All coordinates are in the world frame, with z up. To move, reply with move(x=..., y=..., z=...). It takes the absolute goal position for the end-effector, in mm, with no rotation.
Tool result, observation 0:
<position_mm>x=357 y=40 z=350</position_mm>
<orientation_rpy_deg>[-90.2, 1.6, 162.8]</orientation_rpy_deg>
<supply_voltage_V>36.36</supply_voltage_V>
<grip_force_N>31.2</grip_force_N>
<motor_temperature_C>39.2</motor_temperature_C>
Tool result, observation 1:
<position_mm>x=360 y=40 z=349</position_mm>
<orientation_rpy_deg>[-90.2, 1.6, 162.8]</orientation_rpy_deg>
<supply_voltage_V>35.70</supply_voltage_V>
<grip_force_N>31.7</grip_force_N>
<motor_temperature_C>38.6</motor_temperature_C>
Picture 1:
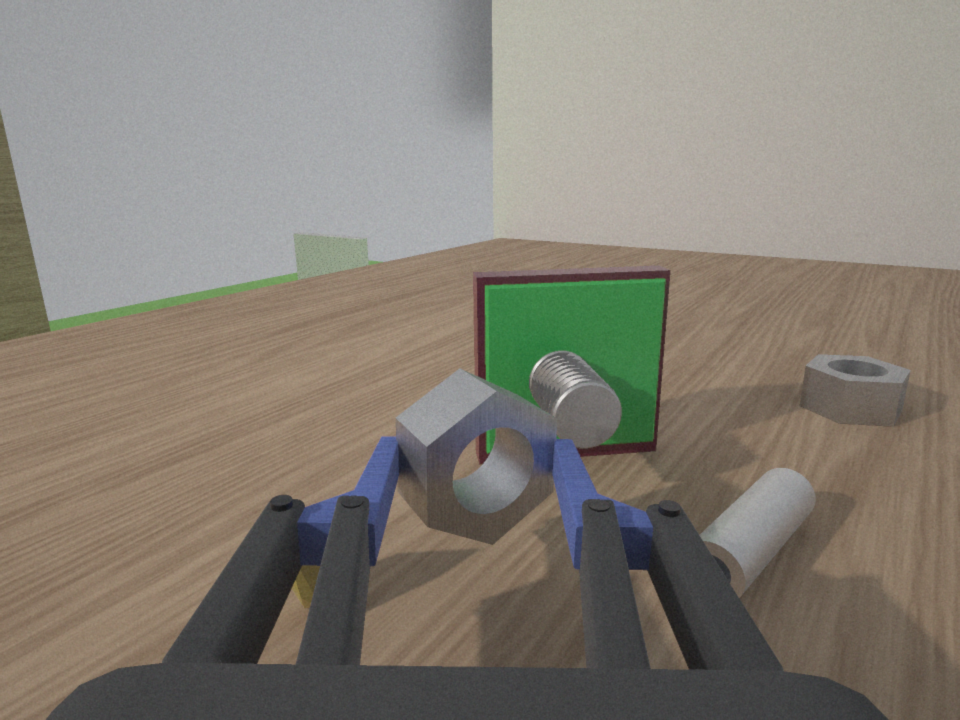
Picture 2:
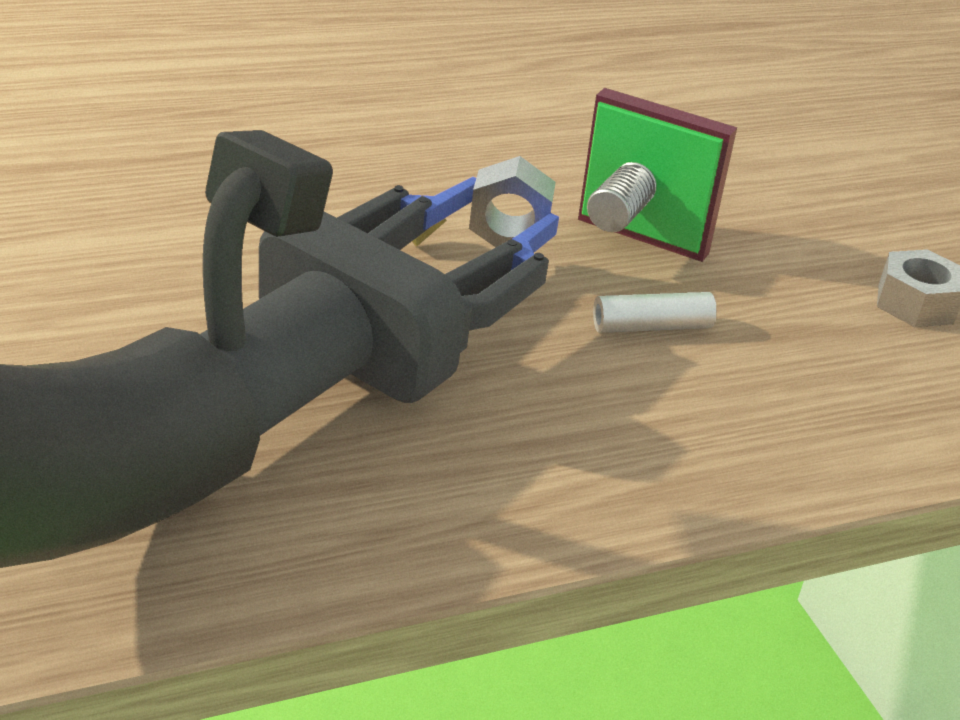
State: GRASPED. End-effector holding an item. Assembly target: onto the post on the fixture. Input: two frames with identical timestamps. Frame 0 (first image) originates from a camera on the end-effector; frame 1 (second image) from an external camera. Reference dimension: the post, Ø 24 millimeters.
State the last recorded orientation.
[-90.2, 1.6, 162.8]
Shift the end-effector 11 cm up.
move(x=360, y=40, z=459)
